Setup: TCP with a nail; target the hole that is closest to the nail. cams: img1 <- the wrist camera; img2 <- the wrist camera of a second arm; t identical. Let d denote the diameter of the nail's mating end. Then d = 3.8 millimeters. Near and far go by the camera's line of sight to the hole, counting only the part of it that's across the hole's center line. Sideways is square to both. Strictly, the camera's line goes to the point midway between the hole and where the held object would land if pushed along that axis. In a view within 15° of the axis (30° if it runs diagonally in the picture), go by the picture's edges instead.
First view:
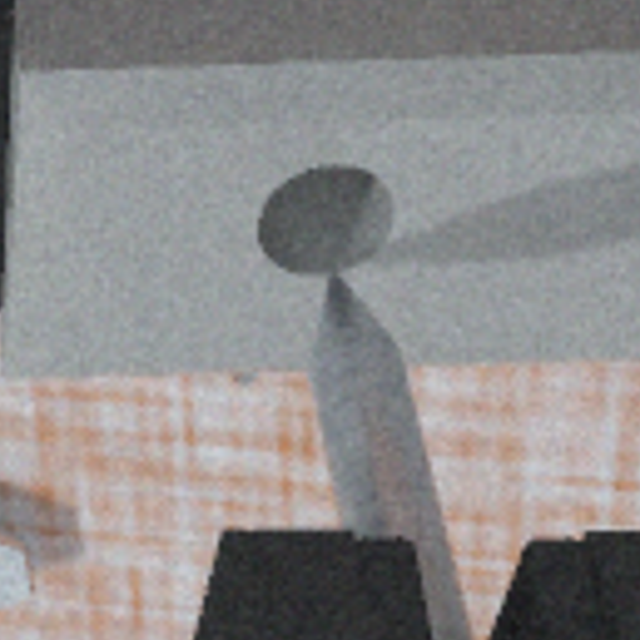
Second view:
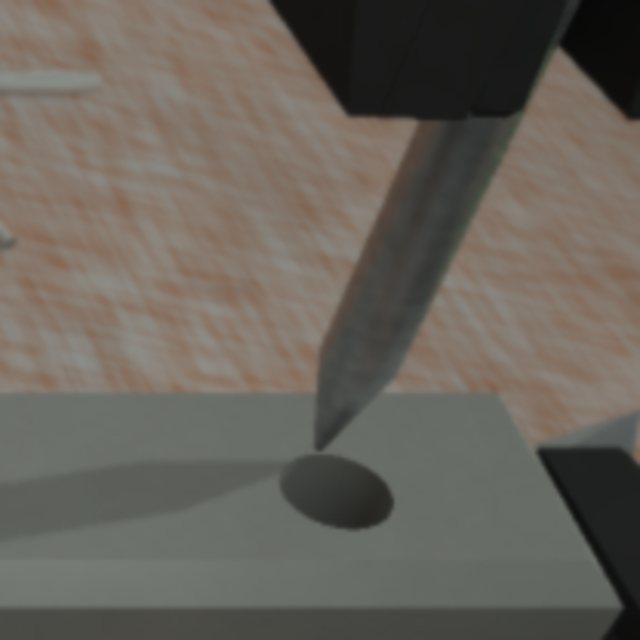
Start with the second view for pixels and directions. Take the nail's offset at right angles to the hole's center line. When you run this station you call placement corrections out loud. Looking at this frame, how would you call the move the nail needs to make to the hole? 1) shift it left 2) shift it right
2

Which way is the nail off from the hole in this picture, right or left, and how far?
Left, 1.6 mm

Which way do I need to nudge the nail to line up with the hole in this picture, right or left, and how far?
Right, 1.6 mm

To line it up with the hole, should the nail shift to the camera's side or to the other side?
the camera's side
